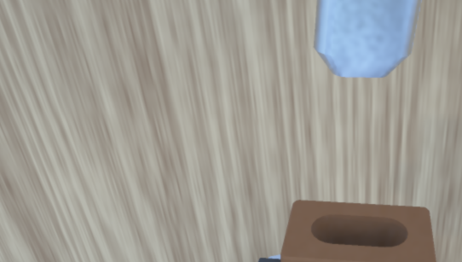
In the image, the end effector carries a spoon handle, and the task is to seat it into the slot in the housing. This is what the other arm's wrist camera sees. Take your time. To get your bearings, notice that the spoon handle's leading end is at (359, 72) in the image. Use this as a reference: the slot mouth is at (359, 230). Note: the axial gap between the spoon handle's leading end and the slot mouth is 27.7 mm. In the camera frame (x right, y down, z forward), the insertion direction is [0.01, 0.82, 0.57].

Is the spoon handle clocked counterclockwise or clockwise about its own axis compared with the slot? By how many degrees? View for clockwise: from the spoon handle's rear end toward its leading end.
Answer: 13 deg counterclockwise
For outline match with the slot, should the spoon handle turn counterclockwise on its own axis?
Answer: No
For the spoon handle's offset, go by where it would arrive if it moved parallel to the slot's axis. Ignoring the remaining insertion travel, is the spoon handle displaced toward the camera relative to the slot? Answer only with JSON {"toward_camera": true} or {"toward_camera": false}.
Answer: {"toward_camera": false}
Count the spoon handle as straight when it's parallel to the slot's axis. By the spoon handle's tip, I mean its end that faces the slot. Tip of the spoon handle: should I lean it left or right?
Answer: Right.
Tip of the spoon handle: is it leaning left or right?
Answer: Left.
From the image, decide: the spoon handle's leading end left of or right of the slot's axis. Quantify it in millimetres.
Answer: 1.3 mm left
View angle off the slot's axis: 52 deg
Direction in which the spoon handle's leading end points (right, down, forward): [-0.07, 0.80, 0.60]
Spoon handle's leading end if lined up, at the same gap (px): (367, 88)
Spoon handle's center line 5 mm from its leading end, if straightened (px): (361, 41)
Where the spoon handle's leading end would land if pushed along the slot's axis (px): (353, 208)
